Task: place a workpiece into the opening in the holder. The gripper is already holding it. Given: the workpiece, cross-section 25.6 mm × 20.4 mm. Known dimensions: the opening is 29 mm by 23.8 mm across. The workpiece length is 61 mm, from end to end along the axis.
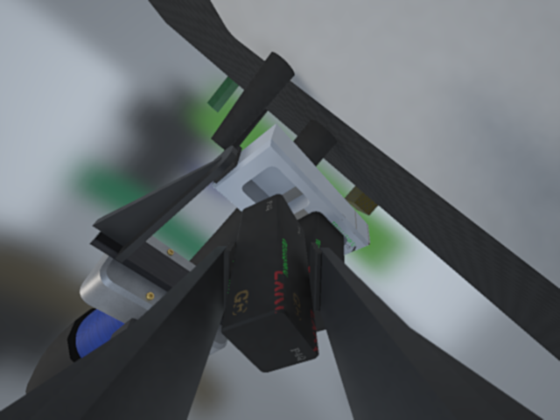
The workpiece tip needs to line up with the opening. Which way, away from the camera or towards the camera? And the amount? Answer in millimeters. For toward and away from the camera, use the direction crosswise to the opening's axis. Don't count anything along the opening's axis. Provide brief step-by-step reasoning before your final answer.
Tip at [273, 221], opening at [275, 195]
Gap along the axis ≈ 16.6 mm
Pushed straight in, it lands at [278, 199]
Its miss has a component of 2.5 px away from the camera
Scale that way ≈ 1.54 px/mm
Offset = 2.5 / 1.54 = 1.6 mm
So: 1.6 mm towards
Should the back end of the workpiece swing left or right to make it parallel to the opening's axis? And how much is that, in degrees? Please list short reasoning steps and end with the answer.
Tip at [273, 221]
50 mm back along its center line: [272, 312]
If it were straight, that would be at [250, 323]
The difference has a component of 18.5 px right
At about 3.06 px/mm, that's 18.5 / 3.06 = 6.0 mm
Its back end leans asin(6.0 / 50) = 7° that way, so its tip points left
So: 7° left
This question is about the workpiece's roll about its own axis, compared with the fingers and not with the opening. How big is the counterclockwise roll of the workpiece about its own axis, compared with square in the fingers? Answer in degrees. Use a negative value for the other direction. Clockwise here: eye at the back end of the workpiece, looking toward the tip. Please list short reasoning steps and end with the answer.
Across its tip, its midline runs from [255, 229] to [292, 213]
Square in the fingers, that would run from [252, 221] to [294, 221]
So it's rolled about 29° counterclockwise
So: 29
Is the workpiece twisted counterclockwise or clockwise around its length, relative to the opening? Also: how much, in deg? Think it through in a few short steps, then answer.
Across its tip, its midline runs from [255, 229] to [292, 213]
Matched to the opening, that would run from [258, 232] to [289, 210]
So it's rolled about 14° clockwise
So: 14° clockwise
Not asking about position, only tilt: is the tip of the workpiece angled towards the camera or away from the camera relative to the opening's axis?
Away
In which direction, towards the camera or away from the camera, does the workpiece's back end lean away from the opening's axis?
Towards
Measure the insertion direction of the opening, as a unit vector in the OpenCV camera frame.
[0.14, -0.65, 0.74]
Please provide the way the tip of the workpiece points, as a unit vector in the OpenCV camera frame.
[-0.01, -0.55, 0.84]
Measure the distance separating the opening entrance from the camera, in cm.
14.8 cm
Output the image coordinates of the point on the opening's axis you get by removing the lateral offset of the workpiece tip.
[270, 218]
